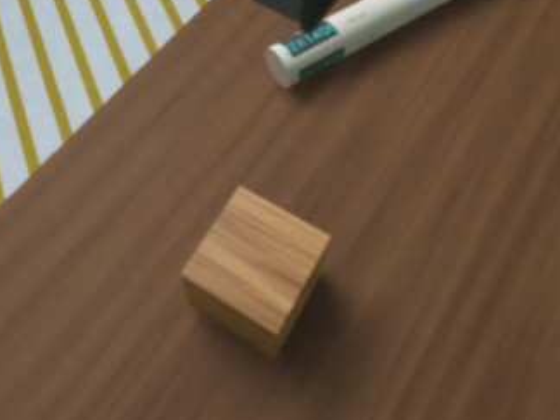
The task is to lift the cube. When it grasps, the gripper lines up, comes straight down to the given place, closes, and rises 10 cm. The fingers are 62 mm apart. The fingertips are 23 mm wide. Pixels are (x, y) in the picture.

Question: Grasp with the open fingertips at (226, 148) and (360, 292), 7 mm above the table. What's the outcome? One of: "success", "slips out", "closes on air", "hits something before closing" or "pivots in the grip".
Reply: slips out
